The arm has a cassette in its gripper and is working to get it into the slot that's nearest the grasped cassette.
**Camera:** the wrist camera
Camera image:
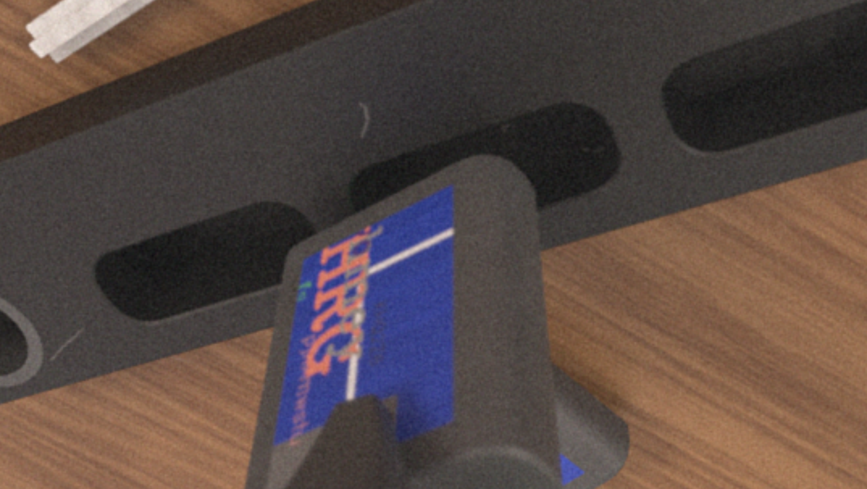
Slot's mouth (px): [480, 180]
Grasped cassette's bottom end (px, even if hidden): [406, 231]
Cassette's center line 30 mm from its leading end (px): [398, 391]
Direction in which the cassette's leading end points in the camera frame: [0.02, -0.62, 0.79]
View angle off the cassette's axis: 43 degrees
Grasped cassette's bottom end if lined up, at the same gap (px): [476, 201]
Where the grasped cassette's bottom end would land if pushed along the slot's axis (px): [412, 209]
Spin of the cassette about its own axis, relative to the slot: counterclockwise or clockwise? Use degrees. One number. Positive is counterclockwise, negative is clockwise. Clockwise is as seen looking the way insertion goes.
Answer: 9
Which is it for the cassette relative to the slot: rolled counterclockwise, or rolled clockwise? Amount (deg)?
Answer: Counterclockwise, 9 degrees
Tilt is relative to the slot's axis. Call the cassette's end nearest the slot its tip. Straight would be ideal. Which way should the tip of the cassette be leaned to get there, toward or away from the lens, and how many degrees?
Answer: Away from the lens, 6°
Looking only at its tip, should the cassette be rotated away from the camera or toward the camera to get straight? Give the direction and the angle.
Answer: Away from the camera, 6°
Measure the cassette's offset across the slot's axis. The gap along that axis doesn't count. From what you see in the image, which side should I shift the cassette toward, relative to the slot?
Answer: The right
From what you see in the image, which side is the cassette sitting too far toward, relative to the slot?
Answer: The left
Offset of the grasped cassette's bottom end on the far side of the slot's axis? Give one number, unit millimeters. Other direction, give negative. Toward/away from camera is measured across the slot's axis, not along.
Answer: 8.1
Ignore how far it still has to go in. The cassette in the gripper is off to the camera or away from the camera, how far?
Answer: Away from the camera, 8.1 mm.
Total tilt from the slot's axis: 10 degrees
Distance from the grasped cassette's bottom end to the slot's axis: 12.3 mm
